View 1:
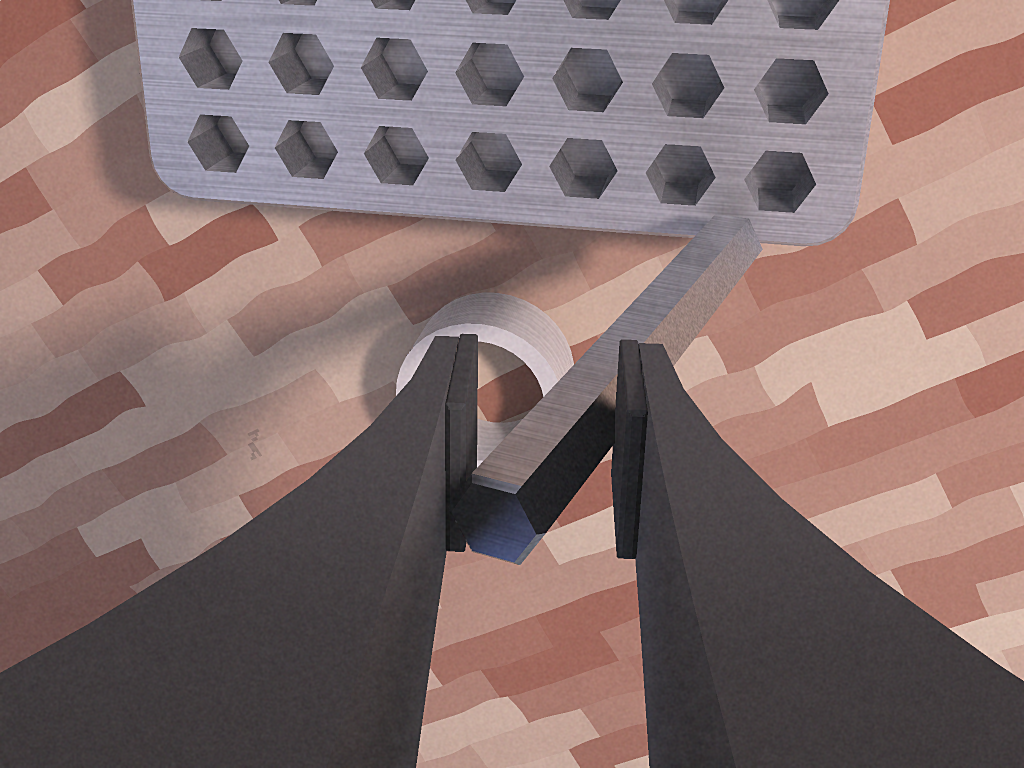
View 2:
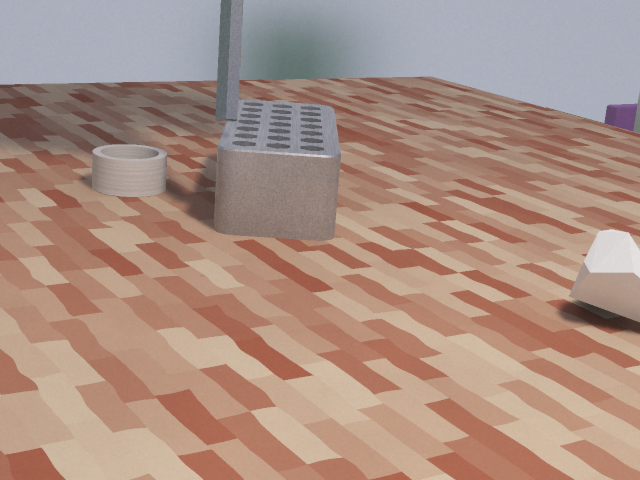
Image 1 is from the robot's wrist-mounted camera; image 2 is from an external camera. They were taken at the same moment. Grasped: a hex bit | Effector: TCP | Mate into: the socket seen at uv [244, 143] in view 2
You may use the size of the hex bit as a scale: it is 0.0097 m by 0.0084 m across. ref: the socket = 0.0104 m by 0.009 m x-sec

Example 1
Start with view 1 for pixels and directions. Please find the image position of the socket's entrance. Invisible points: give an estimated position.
(780, 181)
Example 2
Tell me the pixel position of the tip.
(730, 242)
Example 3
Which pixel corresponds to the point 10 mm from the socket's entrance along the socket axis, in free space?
(781, 201)
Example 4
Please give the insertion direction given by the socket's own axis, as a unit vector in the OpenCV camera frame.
[0.18, -0.43, 0.89]
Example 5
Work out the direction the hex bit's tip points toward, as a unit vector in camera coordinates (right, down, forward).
[0.42, -0.41, 0.81]
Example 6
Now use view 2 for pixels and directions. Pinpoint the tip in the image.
(226, 120)
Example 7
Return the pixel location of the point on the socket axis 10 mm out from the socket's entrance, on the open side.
(245, 117)
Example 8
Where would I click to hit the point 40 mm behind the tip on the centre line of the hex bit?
(231, 17)
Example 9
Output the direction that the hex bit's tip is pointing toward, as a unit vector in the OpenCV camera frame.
[-0.05, 1.00, 0.04]
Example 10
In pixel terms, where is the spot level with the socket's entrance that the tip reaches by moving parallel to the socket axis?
(225, 138)
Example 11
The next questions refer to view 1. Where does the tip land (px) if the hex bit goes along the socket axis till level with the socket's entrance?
(731, 227)
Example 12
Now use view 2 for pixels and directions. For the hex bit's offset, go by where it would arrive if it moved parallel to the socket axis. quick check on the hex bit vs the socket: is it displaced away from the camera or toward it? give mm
away from the camera, 6.7 mm
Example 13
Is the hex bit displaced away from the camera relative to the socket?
Yes
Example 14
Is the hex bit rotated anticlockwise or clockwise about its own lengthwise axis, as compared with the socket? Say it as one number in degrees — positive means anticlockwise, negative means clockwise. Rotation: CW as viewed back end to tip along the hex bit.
0
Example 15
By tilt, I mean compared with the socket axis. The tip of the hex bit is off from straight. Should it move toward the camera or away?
away
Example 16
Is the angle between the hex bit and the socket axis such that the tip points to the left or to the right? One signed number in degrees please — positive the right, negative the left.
0
